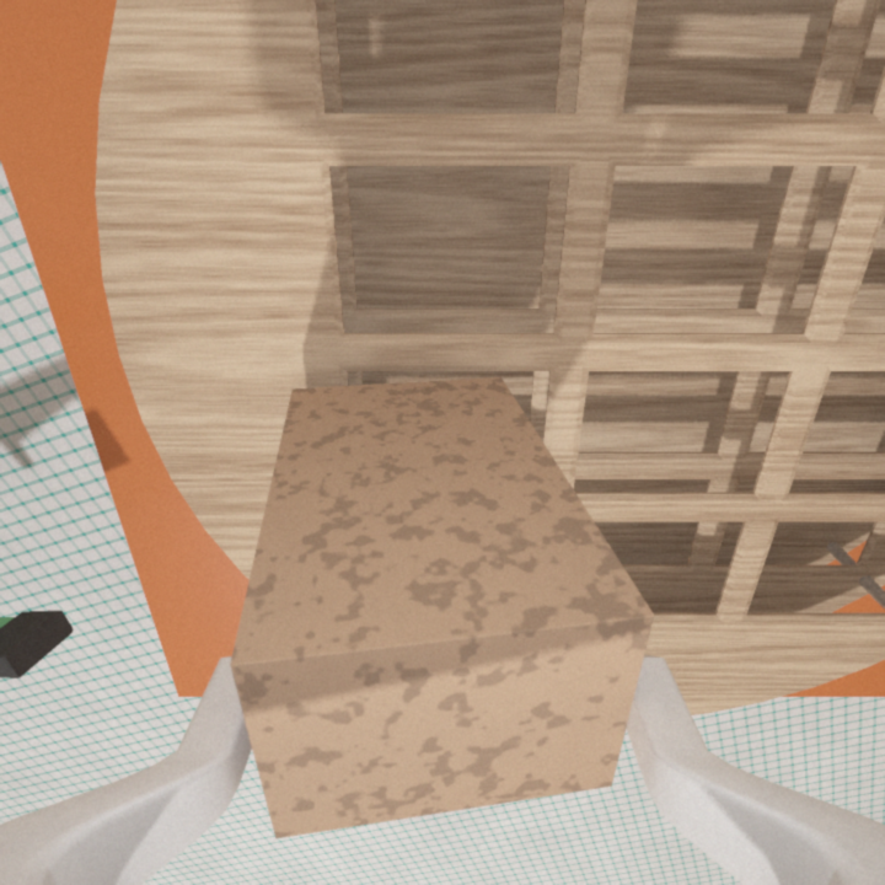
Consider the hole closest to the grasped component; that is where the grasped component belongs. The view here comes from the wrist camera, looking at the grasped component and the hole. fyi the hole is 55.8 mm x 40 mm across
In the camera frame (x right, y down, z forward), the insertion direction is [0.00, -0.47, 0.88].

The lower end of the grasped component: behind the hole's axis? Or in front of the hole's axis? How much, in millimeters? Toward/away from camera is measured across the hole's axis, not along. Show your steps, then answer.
Tip at (401, 447), hole at (448, 438)
Gap along the axis ≈ 5.3 mm
Pushed straight in, it lands at (403, 439)
Its miss has a component of 3.7 px away from the viewer
Scale that way ≈ 3.06 px/mm
Offset = 3.7 / 3.06 = 1.2 mm
Final answer: behind, 1.2 mm

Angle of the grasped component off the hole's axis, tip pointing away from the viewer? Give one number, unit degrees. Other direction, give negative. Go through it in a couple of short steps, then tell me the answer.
Tip at (401, 447)
50 mm back along its center line: (422, 566)
If it were straight, that would be at (385, 566)
The difference has a component of 0.1 px toward the viewer
At about 3.84 px/mm, that's 0.1 / 3.84 = 0.0 mm
Its tail end leans asin(0.0 / 50) = 0° that way
Final answer: 0

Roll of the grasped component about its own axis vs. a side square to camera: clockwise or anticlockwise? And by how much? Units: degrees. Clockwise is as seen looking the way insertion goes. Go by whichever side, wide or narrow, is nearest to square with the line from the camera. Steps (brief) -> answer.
Across its tip, its midline runs from (301, 455) to (497, 441)
Square to the camera, that would run from (303, 464) to (497, 431)
So it's rolled about 7° clockwise
Final answer: clockwise, 7°

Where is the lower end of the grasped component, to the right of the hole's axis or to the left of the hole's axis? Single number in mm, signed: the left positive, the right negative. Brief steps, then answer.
Tip at (401, 447), hole at (448, 438)
Gap along the axis ≈ 5.3 mm
Pushed straight in, it lands at (403, 439)
Its miss has a component of 45.2 px to the left
Scale that way ≈ 3.46 px/mm
Offset = 45.2 / 3.46 = 13.1 mm
Final answer: +13.1

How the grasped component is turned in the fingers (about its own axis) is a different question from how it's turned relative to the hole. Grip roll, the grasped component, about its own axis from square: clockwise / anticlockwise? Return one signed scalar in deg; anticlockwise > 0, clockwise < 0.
0

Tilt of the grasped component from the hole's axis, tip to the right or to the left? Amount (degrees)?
left, 8°

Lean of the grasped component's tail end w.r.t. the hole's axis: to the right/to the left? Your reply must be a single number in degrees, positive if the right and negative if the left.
+8
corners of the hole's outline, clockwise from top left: (346, 372), (551, 372), (539, 496), (356, 496)
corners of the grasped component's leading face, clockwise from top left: (292, 388), (501, 377), (494, 498), (309, 513)
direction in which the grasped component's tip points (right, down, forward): [-0.15, -0.47, 0.87]
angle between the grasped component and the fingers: 9°
